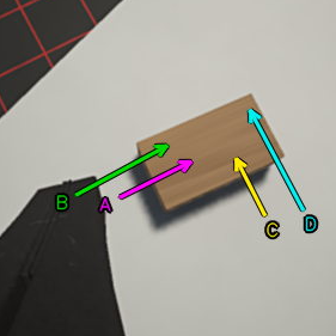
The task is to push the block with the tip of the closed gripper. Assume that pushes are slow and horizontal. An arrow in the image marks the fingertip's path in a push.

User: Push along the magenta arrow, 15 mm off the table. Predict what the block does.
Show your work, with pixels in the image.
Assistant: The push goes from (120, 197) to (190, 162).
In the image, it goes mostly right.
The center of mass is at (207, 154).
The push's line passes through the center of mass.
Pushing right, through the center of mass, slides it with almost no turn.
Answer: It slides along with almost no turn.
